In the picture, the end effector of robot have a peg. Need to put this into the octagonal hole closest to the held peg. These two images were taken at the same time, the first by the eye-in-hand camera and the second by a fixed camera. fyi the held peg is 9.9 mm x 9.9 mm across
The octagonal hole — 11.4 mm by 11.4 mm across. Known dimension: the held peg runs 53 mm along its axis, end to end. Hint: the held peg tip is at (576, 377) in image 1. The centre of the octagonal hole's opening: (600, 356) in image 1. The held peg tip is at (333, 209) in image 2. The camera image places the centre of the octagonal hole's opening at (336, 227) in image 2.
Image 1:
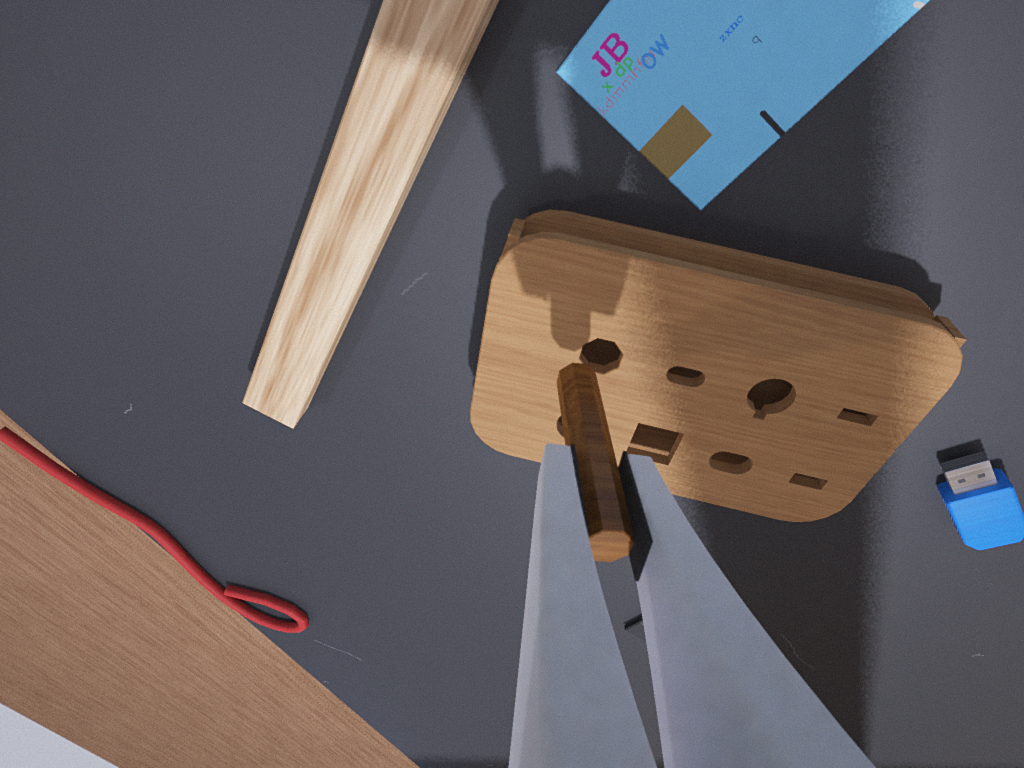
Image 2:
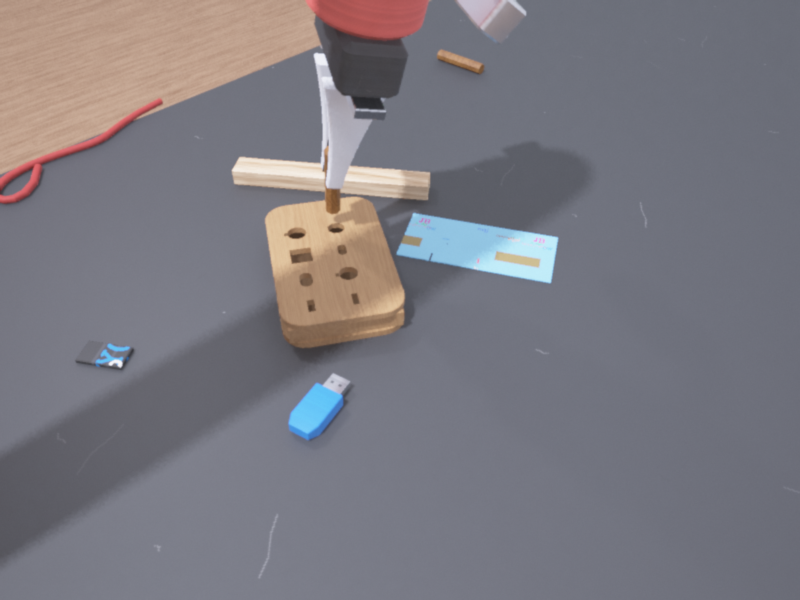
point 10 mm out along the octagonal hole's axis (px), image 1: (599, 378)
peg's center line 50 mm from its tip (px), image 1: (605, 535)
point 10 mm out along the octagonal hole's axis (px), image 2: (335, 216)
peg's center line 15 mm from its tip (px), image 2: (332, 193)
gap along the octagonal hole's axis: 12 mm
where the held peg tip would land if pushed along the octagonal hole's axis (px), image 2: (334, 222)
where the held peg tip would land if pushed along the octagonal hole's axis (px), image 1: (579, 352)

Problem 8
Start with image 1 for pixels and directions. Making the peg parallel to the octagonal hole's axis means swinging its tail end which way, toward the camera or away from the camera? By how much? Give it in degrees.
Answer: toward, 1°

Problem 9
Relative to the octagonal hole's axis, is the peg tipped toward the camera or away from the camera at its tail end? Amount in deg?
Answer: away, 1°

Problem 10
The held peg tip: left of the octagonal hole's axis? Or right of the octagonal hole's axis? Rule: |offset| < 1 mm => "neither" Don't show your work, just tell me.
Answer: left

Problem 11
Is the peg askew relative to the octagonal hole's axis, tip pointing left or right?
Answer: left

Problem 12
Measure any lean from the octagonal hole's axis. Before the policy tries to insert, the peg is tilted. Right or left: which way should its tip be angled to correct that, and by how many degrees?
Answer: Right, 11 degrees

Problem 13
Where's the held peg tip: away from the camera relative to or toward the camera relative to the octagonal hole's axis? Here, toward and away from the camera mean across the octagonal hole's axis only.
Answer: toward

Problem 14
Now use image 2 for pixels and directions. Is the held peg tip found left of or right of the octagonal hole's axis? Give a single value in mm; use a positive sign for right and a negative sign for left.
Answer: -1

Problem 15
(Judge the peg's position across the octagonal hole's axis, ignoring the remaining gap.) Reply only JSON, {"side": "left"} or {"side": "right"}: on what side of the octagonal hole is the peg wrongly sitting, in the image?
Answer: {"side": "left"}
